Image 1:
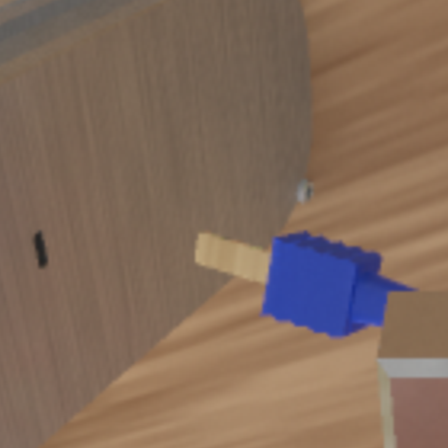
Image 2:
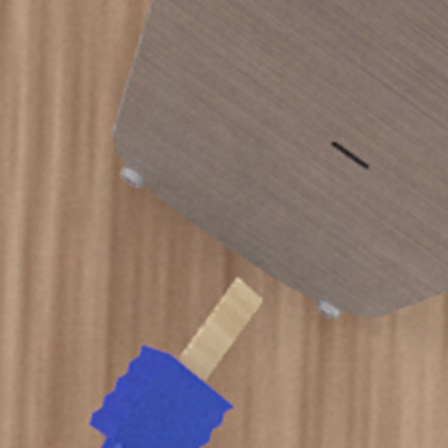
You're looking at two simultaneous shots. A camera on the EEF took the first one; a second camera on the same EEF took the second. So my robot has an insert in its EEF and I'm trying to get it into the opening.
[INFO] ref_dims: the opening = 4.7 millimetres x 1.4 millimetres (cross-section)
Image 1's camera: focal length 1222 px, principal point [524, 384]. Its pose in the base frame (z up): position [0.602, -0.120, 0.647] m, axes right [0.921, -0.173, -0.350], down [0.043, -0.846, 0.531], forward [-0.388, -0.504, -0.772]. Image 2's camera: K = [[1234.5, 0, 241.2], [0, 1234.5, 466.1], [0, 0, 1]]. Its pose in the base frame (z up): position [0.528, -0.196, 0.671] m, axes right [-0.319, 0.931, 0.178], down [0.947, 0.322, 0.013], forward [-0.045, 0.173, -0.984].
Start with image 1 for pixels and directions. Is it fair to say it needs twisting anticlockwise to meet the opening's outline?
Yes

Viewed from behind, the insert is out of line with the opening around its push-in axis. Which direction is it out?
Clockwise

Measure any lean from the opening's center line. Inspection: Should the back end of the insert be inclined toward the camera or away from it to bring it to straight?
The back end should be inclined 2° toward the camera.

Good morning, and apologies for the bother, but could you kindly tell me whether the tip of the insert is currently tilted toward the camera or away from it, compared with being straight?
Toward

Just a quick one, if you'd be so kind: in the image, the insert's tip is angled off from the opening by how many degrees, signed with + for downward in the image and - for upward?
-3°

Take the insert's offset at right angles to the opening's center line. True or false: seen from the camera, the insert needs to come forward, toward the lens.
True

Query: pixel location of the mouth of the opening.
[40, 249]

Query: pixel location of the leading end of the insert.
[198, 246]

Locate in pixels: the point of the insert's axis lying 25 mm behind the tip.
[374, 300]

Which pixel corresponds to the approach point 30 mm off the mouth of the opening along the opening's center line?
[250, 303]

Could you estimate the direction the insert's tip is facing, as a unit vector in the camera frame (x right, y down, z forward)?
[-0.93, -0.29, 0.23]

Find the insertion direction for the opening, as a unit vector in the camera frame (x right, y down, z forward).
[-0.94, -0.24, 0.26]

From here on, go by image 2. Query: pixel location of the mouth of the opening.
[350, 155]

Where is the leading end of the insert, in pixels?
[249, 289]

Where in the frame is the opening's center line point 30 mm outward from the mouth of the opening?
[204, 386]

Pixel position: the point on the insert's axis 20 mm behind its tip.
[149, 429]

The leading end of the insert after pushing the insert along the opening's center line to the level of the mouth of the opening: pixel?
[324, 172]

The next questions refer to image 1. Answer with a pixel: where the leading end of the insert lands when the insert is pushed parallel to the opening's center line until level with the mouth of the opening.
[90, 220]
